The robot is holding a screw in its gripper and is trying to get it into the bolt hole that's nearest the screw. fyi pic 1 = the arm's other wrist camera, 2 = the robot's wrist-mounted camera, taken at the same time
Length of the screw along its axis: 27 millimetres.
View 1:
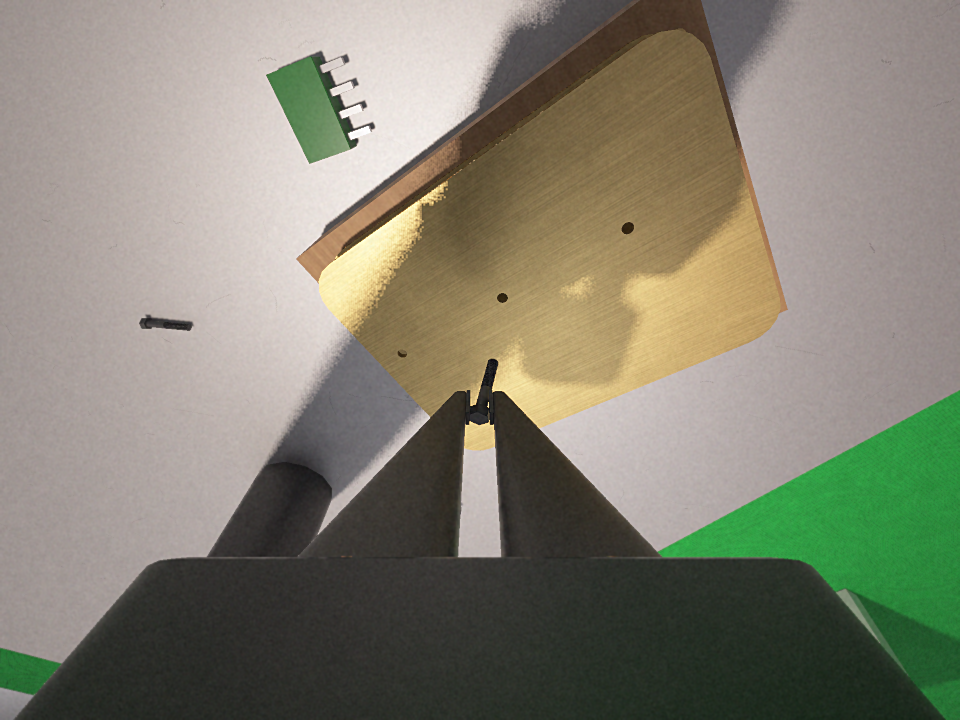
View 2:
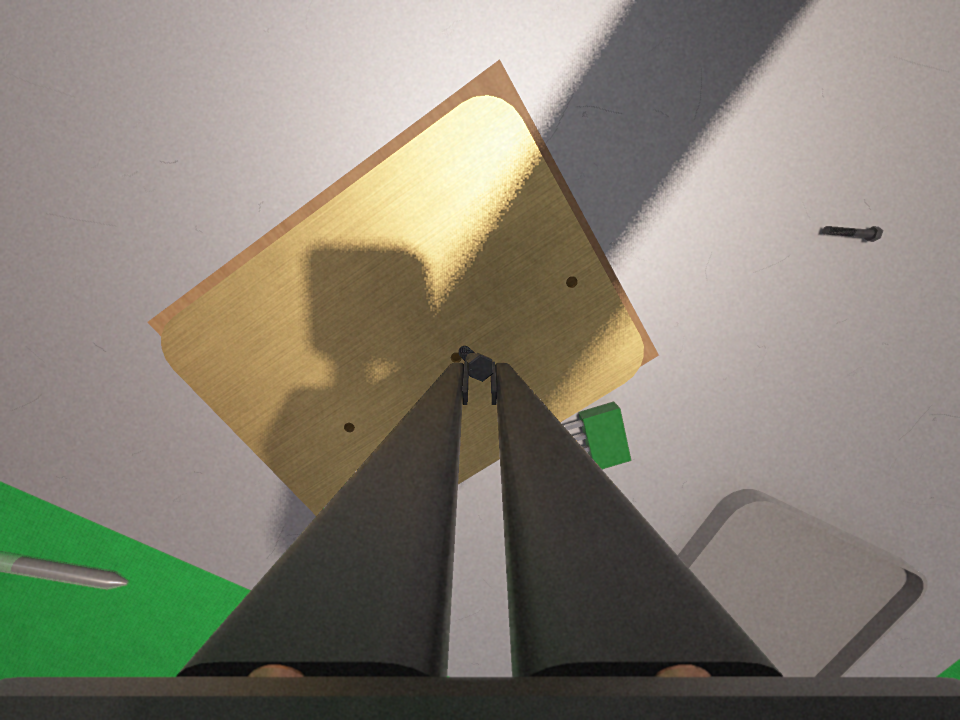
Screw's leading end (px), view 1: (493, 362)
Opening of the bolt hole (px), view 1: (502, 297)
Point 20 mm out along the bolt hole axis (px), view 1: (501, 323)
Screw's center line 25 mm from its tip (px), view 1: (479, 414)
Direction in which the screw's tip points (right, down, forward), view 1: [0.20, -0.66, 0.72]
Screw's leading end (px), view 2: (464, 351)
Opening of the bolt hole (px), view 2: (456, 357)
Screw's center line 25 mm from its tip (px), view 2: (480, 367)
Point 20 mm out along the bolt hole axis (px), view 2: (456, 375)
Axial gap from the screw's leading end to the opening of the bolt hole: 29 mm
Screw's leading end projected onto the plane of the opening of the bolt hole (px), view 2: (462, 329)
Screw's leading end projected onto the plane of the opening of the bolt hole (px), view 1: (495, 321)

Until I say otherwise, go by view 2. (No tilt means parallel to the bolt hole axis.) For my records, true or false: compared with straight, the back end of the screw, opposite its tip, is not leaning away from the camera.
True

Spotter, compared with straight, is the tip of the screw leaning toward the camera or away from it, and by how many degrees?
Away from the camera, 7°

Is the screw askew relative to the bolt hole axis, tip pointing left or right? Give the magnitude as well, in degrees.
Left, 8°

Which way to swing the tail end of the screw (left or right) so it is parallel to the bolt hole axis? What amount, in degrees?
Left, 8°

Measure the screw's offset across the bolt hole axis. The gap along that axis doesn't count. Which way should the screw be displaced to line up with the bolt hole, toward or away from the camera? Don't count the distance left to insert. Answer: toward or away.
away
